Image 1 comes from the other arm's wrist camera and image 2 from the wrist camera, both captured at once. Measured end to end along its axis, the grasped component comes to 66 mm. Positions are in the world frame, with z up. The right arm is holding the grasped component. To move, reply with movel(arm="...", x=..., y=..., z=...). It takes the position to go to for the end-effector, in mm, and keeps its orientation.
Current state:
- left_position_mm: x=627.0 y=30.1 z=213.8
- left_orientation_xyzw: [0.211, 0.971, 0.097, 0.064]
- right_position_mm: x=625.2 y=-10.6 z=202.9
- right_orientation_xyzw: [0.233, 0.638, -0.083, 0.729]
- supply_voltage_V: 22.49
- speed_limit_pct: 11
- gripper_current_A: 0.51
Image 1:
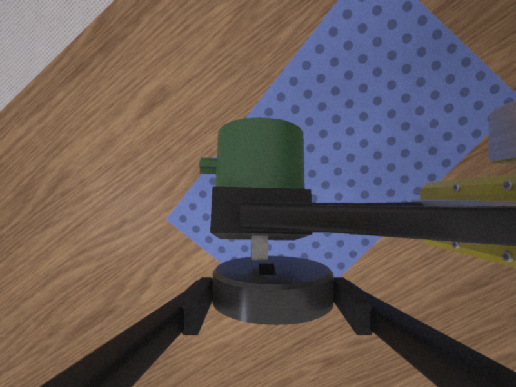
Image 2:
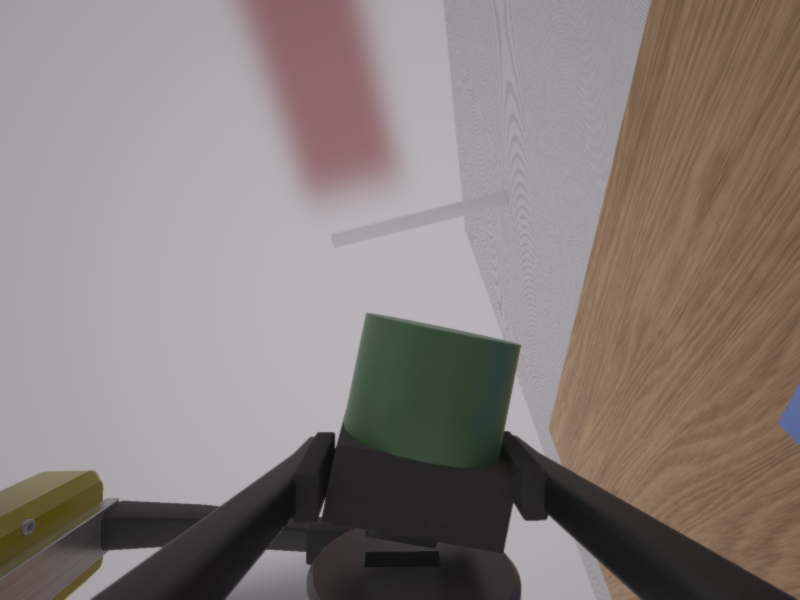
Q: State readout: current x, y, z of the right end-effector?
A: x=625.2 y=-10.6 z=202.9
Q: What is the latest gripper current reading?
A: 0.51 A
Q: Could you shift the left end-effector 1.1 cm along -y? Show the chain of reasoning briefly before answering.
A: Now at x=627.0 y=30.1 z=213.8
Move by x=0.0 y=-11.0 z=0.0
x: 627.0 + 0.0 = 627.0
y: 30.1 - 11.0 = 19.1
z: 213.8 + 0.0 = 213.8
Final answer: movel(arm="left", x=627.0, y=19.1, z=213.8)
